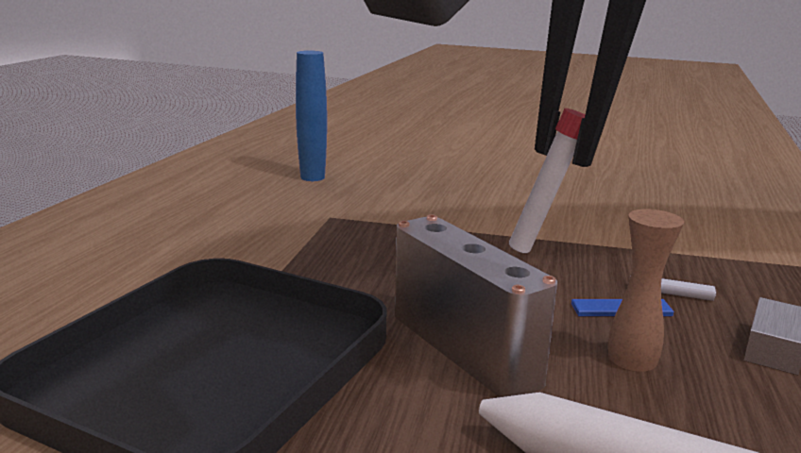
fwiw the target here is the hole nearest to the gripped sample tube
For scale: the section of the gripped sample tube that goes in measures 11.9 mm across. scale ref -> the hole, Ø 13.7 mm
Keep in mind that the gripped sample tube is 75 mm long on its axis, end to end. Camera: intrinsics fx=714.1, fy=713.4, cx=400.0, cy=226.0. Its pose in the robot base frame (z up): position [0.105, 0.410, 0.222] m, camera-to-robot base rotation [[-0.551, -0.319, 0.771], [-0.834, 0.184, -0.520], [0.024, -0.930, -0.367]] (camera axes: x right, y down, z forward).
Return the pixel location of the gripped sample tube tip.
(518, 247)
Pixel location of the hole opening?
(517, 272)
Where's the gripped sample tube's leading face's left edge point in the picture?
(509, 243)
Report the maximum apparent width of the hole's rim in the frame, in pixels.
26 px
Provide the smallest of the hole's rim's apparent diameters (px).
11 px
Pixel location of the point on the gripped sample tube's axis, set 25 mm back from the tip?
(537, 205)
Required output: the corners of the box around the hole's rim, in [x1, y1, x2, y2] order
[504, 266, 530, 277]
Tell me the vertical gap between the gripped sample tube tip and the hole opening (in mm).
14 mm
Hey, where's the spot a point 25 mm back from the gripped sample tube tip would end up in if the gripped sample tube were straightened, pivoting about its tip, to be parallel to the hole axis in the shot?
(523, 202)
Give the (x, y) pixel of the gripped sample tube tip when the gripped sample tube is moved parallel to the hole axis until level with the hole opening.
(516, 271)
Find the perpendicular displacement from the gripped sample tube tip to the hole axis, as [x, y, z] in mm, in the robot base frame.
[-0.6, 0.1, 0.0]
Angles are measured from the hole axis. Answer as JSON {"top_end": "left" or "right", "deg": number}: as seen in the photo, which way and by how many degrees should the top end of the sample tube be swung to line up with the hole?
{"top_end": "left", "deg": 17.4}
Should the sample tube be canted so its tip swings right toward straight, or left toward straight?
Right
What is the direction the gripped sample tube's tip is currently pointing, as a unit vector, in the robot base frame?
[0.19, 0.24, -0.95]
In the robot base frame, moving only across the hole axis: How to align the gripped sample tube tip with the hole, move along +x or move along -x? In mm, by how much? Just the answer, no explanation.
-x, 1 mm
